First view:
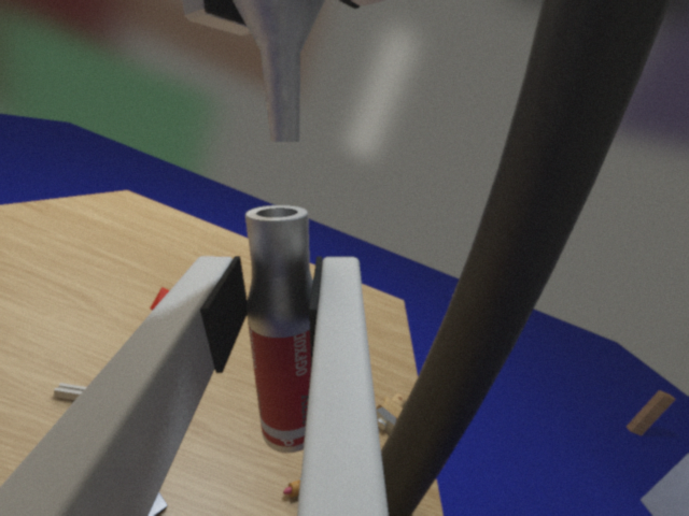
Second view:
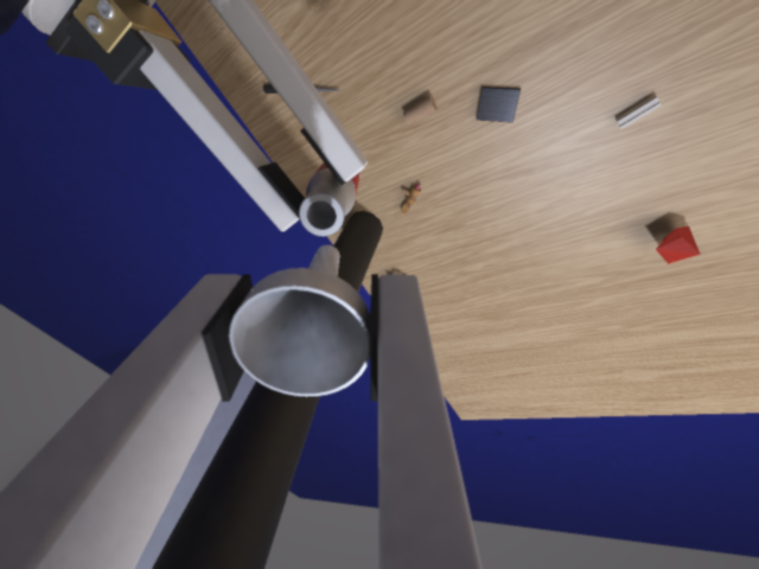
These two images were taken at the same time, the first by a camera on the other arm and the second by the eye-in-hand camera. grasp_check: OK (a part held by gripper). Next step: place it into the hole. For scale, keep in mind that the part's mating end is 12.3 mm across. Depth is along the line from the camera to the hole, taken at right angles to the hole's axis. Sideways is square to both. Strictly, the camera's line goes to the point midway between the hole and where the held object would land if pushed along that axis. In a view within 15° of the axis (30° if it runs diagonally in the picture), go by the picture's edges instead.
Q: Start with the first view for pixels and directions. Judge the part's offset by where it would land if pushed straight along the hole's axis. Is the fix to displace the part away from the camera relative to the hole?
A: No
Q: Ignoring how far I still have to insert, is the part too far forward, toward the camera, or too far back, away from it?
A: It's too far back.
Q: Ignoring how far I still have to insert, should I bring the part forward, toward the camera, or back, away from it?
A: I should bring it forward.
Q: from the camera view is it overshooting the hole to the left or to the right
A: to the right
